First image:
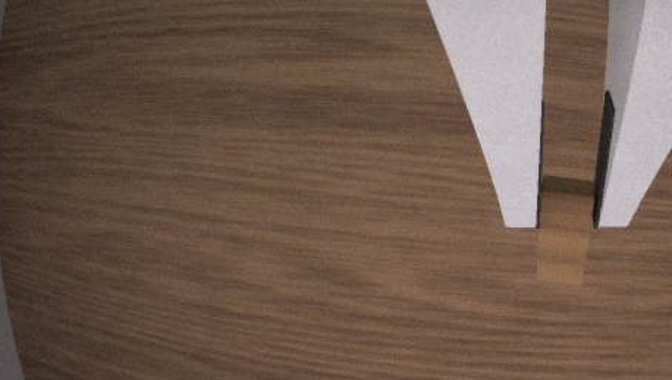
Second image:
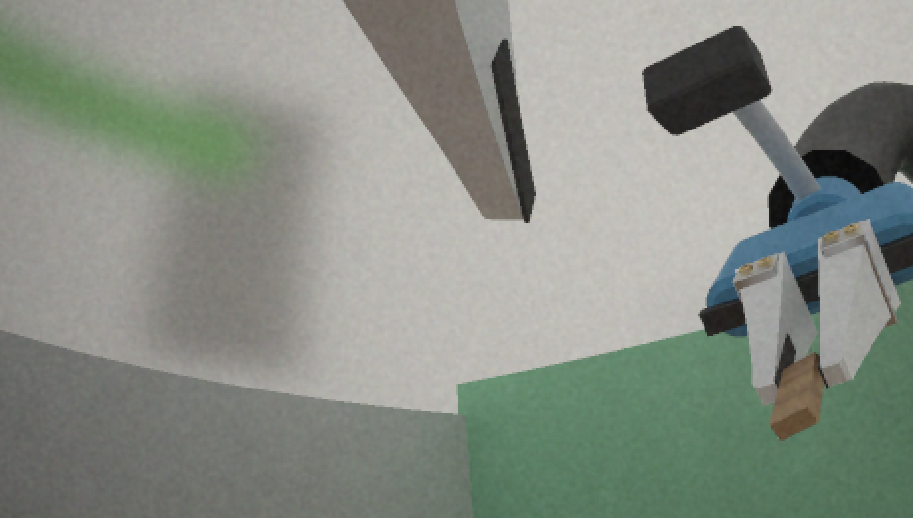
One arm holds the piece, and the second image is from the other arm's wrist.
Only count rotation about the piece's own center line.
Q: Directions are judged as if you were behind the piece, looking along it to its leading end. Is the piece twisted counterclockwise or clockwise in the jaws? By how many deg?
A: Clockwise, 11°
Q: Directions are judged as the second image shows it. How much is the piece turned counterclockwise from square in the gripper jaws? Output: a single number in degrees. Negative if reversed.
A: 11
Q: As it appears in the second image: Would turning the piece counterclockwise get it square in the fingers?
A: No
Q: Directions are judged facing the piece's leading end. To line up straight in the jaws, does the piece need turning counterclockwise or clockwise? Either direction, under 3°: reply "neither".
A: Clockwise
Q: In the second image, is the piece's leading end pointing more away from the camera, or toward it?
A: Toward
